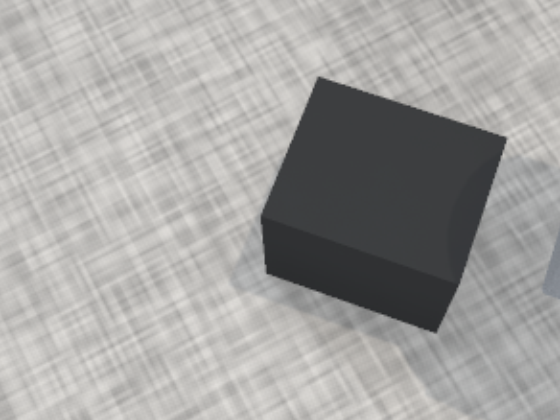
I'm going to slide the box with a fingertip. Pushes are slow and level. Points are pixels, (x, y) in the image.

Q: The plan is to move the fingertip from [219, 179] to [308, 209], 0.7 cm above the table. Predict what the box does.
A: It slides along with almost no turn.
